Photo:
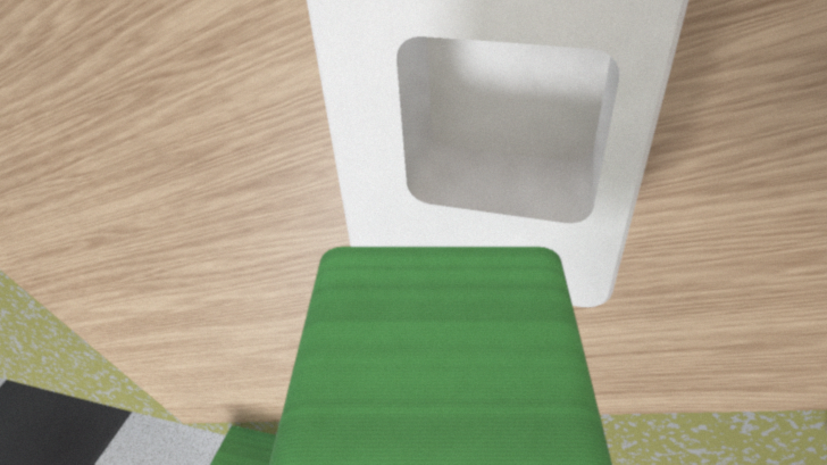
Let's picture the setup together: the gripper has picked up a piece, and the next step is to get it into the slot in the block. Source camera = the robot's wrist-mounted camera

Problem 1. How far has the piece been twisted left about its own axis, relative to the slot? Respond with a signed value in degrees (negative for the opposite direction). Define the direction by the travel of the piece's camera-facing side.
-1
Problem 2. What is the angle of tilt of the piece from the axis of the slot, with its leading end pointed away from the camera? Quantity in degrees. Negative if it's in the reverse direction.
3
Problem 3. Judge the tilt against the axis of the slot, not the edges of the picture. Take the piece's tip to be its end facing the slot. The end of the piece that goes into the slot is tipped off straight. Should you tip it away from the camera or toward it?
toward
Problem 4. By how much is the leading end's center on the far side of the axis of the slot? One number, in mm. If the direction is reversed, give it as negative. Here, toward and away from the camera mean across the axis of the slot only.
28.4
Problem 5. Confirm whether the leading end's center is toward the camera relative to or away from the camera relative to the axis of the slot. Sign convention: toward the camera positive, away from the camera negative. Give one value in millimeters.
-28.4
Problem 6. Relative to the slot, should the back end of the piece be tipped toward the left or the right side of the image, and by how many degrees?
Toward the left side, 13 degrees
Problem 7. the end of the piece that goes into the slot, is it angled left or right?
left
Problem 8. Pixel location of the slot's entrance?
(499,137)
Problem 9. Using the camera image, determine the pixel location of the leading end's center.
(440,323)
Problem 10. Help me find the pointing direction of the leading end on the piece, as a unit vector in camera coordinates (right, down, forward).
[0.00, -0.59, 0.81]
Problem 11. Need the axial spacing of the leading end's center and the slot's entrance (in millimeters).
41.1
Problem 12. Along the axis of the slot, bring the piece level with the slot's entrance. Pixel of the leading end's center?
(472,210)
